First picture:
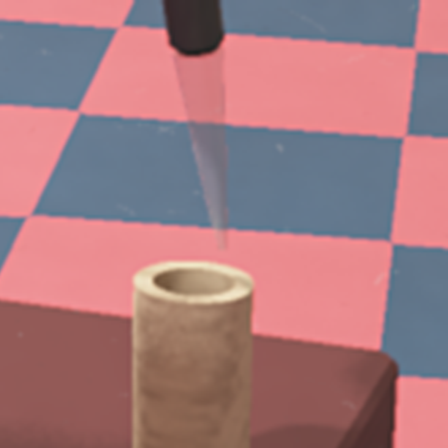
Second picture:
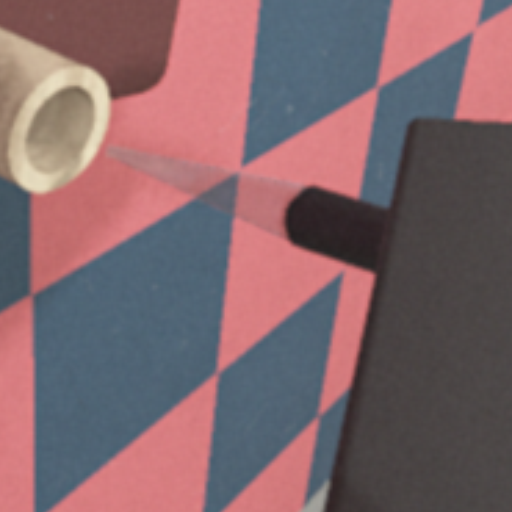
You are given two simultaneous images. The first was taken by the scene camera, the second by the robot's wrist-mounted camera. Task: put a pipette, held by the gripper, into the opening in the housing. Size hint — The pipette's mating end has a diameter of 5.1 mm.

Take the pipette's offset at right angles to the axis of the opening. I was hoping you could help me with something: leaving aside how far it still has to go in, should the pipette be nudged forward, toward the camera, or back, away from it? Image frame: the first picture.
forward

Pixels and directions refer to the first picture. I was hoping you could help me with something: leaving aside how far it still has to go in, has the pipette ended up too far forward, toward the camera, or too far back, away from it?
back

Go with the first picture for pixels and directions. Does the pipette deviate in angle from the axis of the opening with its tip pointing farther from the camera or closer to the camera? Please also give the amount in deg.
Farther, 0.4°

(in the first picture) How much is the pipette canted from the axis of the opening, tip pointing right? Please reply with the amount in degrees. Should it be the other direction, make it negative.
8.1

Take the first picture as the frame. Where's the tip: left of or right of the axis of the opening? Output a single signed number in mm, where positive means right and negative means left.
2.8

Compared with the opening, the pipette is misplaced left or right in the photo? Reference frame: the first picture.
Right
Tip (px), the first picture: (223, 249)
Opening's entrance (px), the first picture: (194, 281)
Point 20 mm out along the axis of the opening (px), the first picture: (197, 85)
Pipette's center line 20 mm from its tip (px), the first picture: (198, 54)
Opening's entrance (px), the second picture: (61, 130)
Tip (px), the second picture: (109, 150)
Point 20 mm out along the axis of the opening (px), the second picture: (250, 219)
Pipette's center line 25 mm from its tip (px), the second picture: (342, 228)
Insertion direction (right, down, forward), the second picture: [-0.89, -0.40, 0.21]
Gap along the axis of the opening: 2.3 mm
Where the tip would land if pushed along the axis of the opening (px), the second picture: (89, 141)
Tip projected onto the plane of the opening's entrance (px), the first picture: (222, 272)
